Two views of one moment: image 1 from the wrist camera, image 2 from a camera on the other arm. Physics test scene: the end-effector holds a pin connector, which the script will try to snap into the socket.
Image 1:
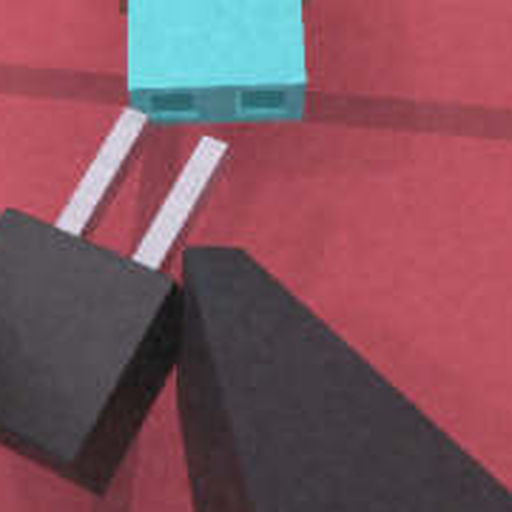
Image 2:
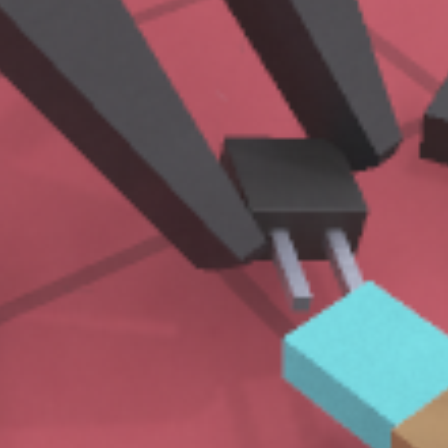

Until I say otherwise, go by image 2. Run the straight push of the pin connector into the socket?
No. Swing the pin connector's back end 22.4° down in the image and 18.9° toward the camera, pivoting on its tip. Twist it 11.9° clockwise, as seen from its back end. Shift the pin connector 3 mm down in the image and 2 mm toward the camera. Then guide it straight in.
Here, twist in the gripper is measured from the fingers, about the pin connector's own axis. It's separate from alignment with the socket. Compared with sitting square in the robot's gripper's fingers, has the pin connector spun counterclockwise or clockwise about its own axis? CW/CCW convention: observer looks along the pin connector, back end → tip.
counterclockwise
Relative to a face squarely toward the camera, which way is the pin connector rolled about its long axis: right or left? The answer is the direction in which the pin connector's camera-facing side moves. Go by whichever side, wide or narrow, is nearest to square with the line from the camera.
right
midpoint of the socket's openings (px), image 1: (216, 105)
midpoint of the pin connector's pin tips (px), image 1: (179, 131)
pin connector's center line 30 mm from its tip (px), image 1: (7, 426)
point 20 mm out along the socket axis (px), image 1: (223, 318)
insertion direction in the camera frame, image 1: [0.04, -0.90, 0.43]
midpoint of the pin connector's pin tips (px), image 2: (330, 303)
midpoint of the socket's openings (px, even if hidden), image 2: (326, 328)
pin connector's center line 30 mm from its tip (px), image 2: (276, 166)
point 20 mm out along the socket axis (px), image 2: (224, 252)
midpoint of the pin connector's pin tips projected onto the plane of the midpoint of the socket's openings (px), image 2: (345, 314)
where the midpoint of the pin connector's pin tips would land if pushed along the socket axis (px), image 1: (178, 104)
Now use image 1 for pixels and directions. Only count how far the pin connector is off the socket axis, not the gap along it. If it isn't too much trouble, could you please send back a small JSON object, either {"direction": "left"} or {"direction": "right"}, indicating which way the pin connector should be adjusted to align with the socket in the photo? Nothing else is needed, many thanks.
{"direction": "right"}
